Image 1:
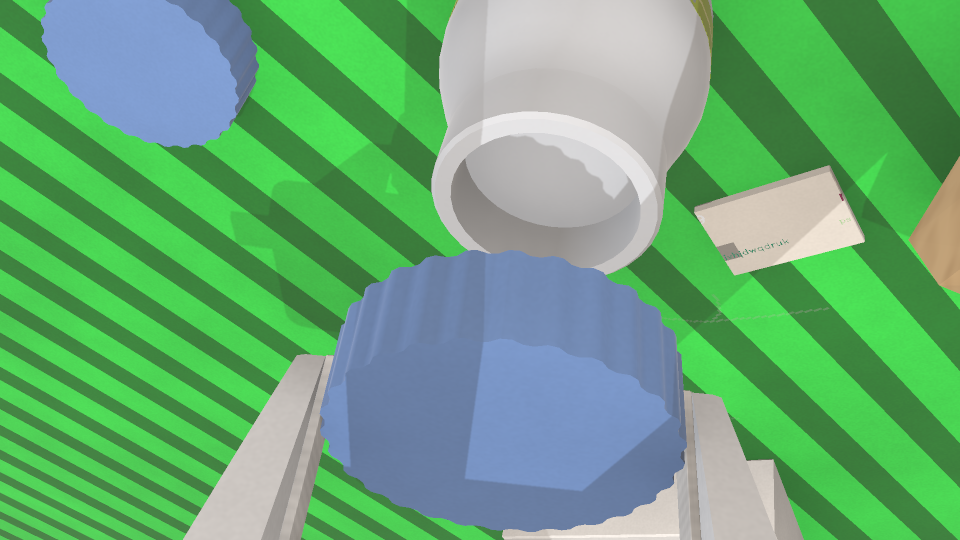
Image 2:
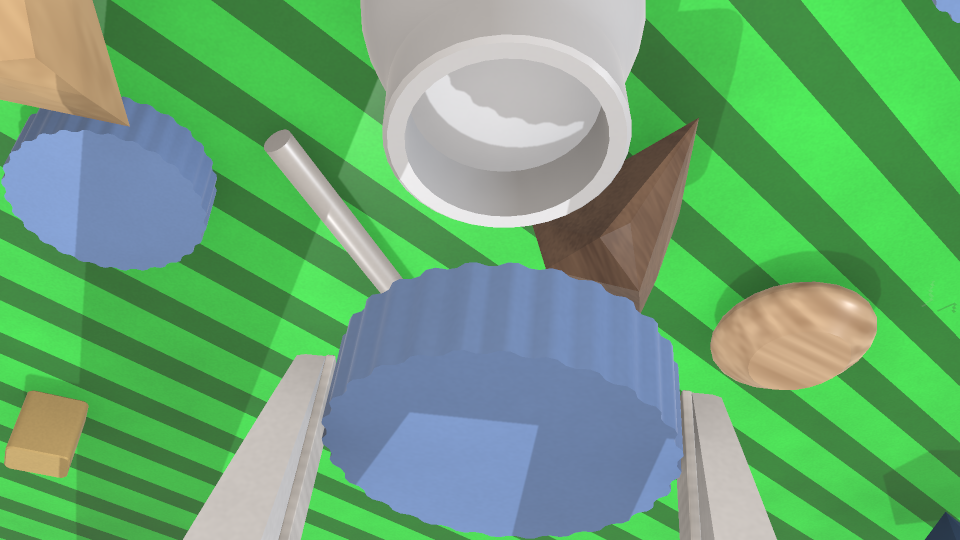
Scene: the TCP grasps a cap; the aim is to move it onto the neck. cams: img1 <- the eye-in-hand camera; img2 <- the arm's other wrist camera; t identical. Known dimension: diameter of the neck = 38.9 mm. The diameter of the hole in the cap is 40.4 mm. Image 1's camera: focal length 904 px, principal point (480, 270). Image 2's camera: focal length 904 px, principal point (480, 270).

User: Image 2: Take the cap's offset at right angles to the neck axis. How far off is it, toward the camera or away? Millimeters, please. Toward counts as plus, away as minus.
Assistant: -8 mm

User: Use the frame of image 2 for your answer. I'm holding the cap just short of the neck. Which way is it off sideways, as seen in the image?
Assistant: Left.

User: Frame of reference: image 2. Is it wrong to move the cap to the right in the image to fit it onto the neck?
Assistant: No

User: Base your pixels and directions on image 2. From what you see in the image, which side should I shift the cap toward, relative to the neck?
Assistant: The right

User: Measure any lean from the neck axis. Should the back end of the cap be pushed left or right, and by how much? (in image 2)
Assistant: Right, 6°

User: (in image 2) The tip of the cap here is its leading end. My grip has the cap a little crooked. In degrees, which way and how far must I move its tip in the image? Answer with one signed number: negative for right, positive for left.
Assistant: 6°
